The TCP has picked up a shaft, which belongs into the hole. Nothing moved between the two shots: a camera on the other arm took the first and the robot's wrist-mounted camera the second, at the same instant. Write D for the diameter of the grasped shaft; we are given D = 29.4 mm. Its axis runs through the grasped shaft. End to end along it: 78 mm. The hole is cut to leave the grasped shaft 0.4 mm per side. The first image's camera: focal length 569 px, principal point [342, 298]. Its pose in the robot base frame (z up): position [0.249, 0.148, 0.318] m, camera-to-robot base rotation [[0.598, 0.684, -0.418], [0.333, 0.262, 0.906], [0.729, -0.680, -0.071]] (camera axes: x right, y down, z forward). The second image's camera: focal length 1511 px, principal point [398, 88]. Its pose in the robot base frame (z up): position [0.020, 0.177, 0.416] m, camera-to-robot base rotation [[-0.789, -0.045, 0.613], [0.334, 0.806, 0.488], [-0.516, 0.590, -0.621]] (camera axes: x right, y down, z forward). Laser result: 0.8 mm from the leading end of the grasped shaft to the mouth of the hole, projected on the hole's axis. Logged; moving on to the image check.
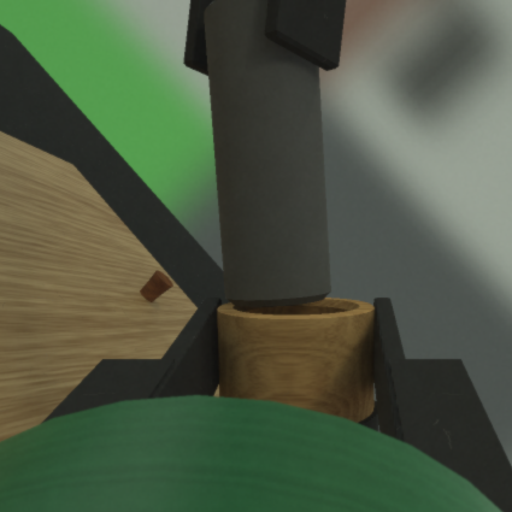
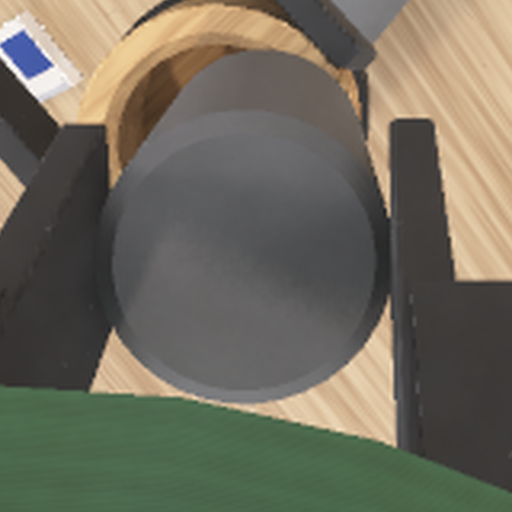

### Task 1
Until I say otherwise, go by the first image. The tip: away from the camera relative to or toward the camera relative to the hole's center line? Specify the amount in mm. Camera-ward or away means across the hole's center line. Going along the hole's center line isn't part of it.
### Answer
Away, 5.1 mm
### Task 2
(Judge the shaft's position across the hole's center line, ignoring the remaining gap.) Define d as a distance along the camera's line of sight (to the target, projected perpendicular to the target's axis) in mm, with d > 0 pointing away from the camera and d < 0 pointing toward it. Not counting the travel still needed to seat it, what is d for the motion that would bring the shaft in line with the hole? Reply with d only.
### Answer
-5.1
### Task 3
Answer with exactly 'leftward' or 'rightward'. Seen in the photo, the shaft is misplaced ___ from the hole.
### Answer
leftward
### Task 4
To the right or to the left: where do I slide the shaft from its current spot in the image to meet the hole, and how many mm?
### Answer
To the right, 4.8 mm
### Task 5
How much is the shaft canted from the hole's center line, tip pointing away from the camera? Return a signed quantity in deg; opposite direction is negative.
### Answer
-1
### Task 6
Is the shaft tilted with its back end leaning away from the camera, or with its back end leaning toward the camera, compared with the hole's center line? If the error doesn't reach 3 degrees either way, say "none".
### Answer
none
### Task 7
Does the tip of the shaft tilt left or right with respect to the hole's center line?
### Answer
Right
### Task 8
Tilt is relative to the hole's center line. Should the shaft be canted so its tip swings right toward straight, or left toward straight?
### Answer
Left
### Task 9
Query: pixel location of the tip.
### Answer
[279, 300]
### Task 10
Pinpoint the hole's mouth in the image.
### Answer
[296, 305]
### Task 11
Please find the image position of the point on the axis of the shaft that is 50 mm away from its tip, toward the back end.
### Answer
[267, 117]
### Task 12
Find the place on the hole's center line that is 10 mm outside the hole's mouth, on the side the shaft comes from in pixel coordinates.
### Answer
[296, 269]
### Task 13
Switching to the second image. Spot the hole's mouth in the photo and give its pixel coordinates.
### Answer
[217, 147]
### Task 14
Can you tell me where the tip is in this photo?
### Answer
[264, 147]
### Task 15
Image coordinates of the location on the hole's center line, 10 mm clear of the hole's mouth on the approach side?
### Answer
[210, 159]
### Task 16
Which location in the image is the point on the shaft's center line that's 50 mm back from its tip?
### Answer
[253, 209]
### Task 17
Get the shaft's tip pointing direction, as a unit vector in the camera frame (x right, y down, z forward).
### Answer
[-0.06, -0.11, 0.99]
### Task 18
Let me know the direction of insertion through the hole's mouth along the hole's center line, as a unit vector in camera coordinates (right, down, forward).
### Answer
[-0.02, -0.14, 0.99]
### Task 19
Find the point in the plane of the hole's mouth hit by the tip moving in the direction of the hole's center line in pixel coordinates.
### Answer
[264, 146]
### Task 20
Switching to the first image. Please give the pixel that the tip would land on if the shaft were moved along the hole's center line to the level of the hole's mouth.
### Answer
[279, 303]
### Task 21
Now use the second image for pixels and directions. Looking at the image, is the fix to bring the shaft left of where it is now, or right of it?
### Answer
The fix is to bring it left.
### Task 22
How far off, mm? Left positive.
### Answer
-7.0 mm
